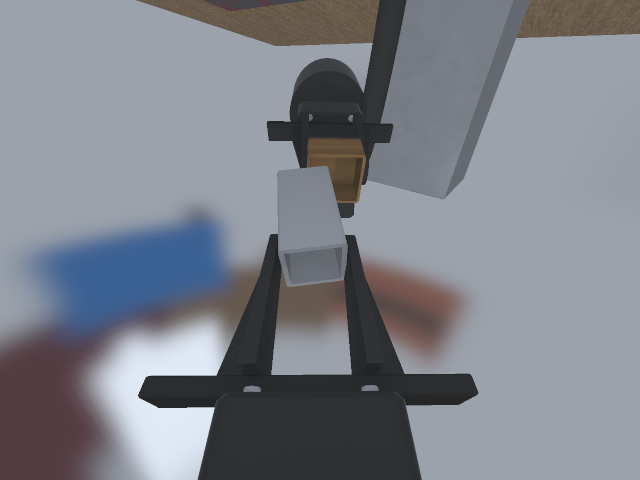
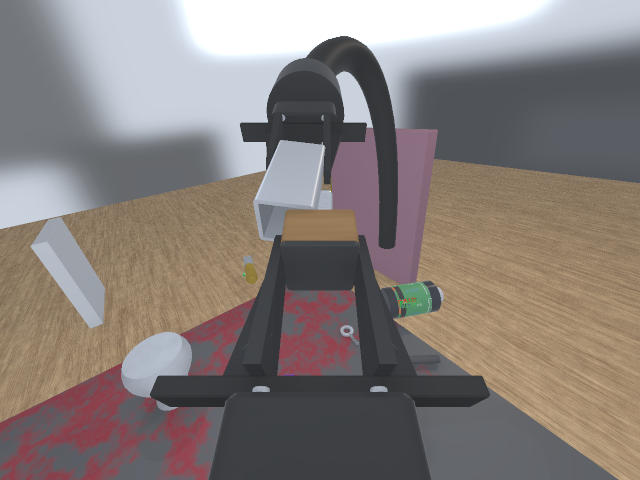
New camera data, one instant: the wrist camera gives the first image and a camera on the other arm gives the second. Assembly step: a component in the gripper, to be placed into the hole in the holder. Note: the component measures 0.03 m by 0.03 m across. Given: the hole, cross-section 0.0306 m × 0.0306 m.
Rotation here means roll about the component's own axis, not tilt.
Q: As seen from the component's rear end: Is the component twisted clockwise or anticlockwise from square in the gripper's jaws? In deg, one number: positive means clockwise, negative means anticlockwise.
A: -4
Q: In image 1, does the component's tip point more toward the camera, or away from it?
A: Away
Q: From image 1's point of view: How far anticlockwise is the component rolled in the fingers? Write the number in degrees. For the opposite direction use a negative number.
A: +4
